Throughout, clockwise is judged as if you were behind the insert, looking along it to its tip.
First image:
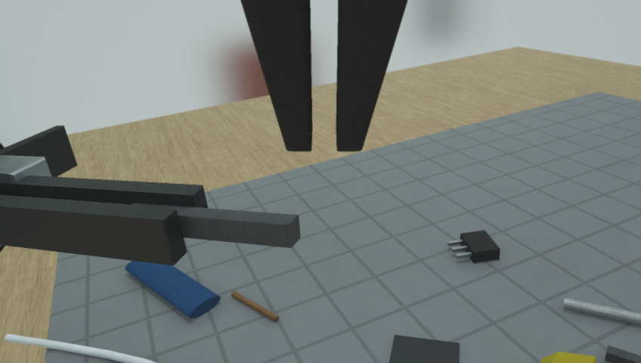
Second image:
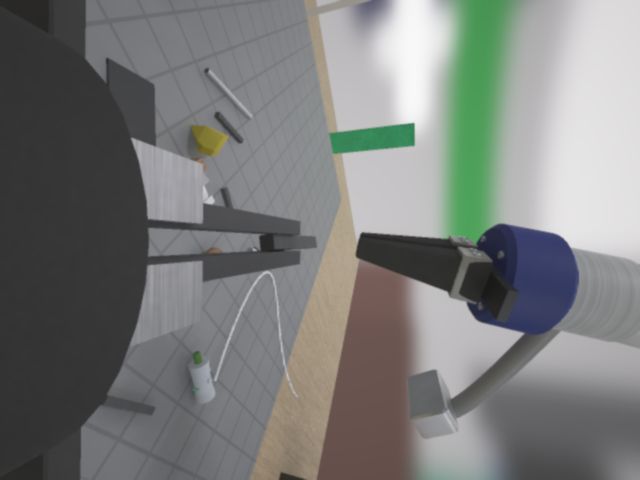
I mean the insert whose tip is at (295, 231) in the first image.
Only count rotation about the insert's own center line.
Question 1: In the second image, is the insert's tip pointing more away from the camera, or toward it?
Away
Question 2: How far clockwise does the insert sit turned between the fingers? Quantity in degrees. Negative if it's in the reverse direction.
-7
